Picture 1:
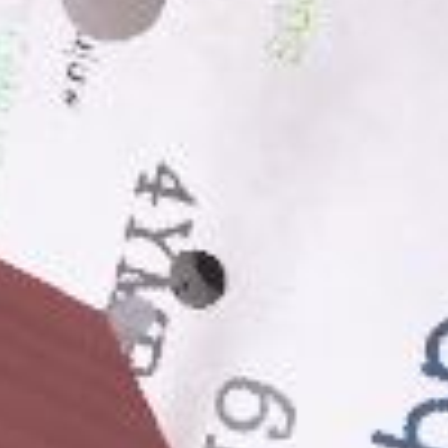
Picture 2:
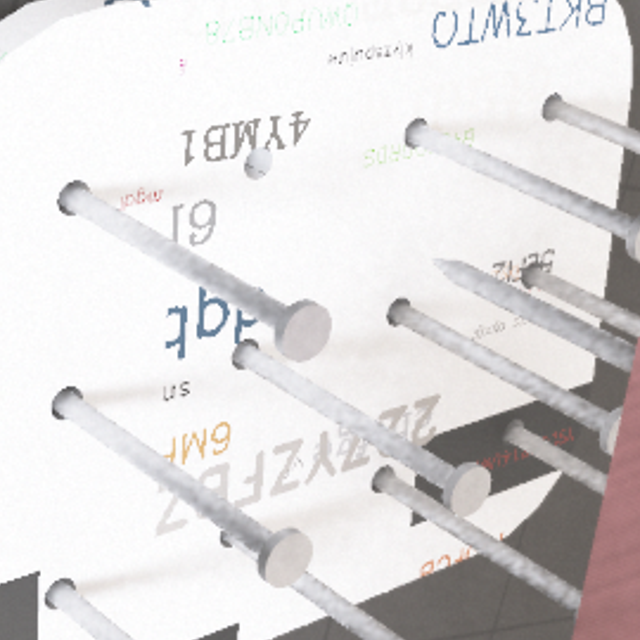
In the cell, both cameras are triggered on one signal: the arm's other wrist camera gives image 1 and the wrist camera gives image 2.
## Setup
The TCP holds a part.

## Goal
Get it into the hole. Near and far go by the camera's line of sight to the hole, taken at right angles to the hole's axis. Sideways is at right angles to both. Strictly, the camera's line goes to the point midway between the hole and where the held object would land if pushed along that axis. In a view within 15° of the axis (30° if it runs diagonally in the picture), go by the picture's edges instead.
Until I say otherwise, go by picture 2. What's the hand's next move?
Move the part 0.6 mm toward the top of the picture and 3.8 mm to the near side. Then slide it straight in.
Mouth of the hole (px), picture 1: (197, 279)
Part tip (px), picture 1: (151, 304)
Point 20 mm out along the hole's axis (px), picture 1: (80, 353)
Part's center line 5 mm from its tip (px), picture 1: (117, 325)
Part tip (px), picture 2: (433, 259)
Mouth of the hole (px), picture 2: (258, 163)
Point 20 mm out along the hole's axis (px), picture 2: (413, 240)
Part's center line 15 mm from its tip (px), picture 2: (563, 324)
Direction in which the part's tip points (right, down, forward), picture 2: [-0.70, -0.29, 0.65]
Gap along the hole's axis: 19.4 mm
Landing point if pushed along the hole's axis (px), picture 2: (284, 184)
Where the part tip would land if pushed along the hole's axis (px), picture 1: (258, 236)
